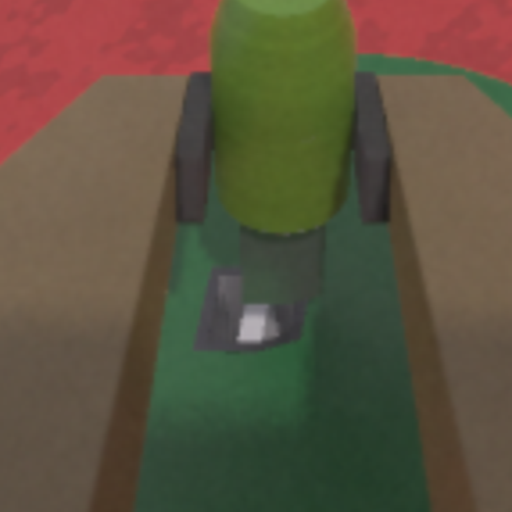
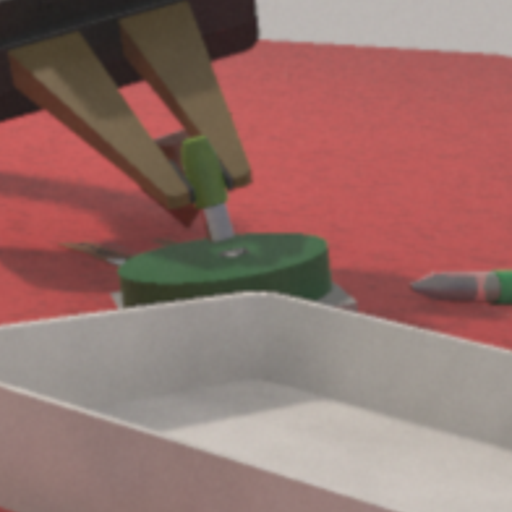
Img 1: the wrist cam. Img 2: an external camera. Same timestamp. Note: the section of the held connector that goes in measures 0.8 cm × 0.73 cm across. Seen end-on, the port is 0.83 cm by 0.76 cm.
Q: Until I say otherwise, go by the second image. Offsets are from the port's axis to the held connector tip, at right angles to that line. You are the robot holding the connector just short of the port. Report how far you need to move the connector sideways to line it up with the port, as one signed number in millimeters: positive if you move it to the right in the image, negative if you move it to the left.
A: +3.4 mm

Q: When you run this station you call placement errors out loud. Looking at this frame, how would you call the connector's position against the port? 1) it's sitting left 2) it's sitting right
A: 1

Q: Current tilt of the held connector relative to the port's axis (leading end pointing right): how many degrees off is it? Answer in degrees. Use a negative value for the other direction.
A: 8

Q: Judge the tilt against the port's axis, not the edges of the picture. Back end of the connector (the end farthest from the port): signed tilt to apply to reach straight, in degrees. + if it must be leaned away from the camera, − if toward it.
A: -2°

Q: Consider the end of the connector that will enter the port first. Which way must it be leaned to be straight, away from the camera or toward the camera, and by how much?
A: Away from the camera, 2°

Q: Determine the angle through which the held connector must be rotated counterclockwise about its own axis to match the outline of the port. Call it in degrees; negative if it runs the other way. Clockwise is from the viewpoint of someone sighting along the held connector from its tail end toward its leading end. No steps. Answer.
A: -7
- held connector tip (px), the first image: (282, 271)
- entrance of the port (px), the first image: (253, 308)
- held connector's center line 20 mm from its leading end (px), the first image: (282, 114)
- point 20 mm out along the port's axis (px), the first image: (223, 149)
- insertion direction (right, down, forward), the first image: [0.12, 0.76, 0.64]
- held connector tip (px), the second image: (221, 239)
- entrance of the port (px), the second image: (233, 252)
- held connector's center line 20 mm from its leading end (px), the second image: (205, 181)
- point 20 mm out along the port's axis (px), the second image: (225, 193)
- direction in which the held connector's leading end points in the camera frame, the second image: [0.26, 0.95, 0.18]
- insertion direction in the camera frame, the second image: [0.13, 0.97, 0.22]
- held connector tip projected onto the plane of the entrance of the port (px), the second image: (223, 254)
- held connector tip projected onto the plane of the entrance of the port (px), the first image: (289, 310)

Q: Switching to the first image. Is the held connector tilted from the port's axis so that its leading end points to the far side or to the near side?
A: far side

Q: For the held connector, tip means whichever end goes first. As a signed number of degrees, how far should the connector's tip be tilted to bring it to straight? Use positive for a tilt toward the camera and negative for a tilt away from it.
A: +5°
